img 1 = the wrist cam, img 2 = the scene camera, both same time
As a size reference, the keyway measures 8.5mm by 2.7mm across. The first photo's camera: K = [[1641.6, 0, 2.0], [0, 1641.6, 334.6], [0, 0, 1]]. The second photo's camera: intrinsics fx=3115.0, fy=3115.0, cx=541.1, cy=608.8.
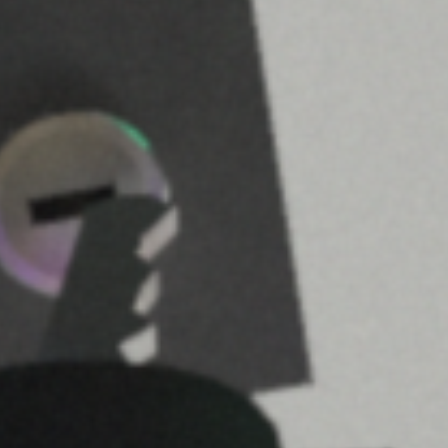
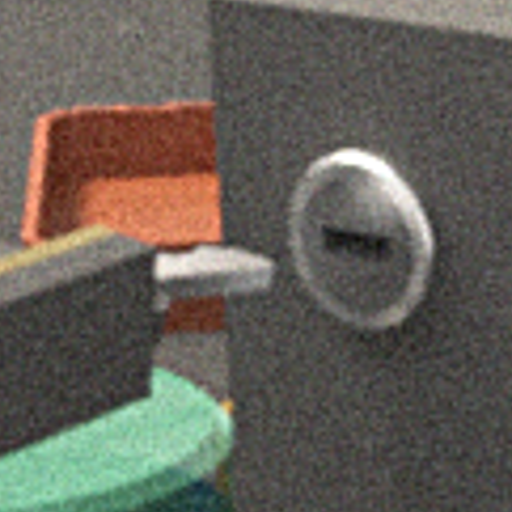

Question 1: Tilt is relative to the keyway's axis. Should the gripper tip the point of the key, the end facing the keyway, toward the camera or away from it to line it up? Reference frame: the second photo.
Toward the camera
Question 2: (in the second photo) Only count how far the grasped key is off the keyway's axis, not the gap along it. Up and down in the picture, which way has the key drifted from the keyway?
Up
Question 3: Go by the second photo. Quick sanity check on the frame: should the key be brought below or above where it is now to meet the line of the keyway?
Below
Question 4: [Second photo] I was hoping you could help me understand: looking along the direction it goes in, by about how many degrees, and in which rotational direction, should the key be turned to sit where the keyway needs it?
7° counterclockwise
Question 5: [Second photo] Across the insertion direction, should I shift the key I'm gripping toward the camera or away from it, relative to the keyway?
I should shift it toward the camera.
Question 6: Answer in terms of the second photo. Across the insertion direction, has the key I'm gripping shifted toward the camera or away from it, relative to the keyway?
It has shifted away from the camera.
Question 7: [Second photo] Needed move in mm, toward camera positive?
5.1 mm
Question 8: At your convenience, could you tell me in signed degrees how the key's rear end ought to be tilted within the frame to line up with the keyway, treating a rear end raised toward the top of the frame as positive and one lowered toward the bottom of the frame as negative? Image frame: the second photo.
-7°
